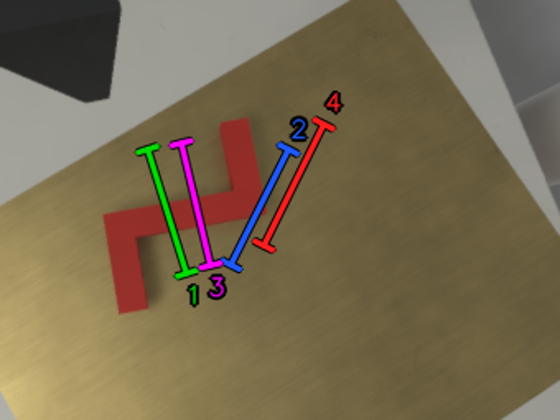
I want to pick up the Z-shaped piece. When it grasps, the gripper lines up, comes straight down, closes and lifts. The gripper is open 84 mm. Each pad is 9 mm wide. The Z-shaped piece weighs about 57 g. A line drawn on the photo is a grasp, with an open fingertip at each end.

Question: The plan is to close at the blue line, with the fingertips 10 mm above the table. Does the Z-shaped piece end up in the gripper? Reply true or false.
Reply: false
